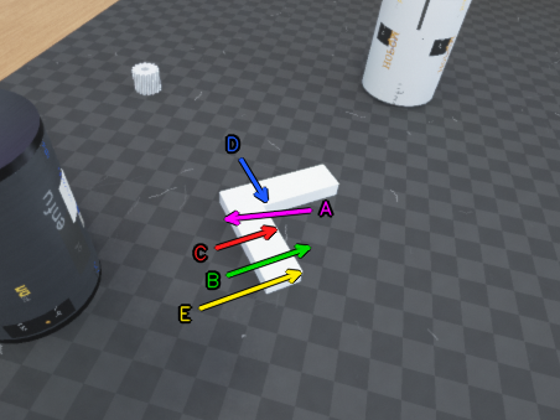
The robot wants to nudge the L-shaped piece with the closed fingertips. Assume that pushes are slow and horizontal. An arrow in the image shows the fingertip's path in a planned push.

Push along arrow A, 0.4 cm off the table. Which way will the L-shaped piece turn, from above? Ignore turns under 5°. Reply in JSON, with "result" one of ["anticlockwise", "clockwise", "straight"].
{"result": "straight"}
